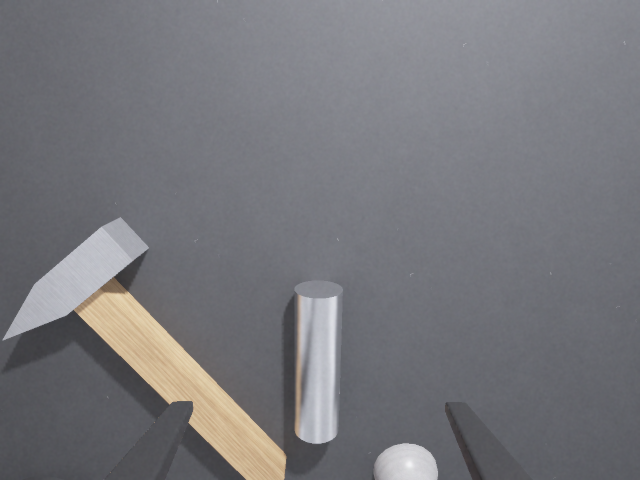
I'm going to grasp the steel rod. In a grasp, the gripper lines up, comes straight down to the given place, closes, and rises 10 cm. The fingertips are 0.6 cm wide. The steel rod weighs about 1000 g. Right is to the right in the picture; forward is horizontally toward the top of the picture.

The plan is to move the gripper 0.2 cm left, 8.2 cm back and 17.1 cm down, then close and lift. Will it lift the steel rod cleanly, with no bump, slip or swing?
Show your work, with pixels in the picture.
Open fingertips: [256, 360] and [377, 361]
Their height above the table: 1.3 cm
Way in: clear.
The fingers overlap it by 2.3 cm from their tips.
Width at the pads: 3.6 cm
Once gripped, the pads press on it head-on.
Weight: about 1000 g
Center of mass: [317, 361], 0.2 cm horizontally from the middle of where it's gripped
The pads can hold that.
Answer: Yes
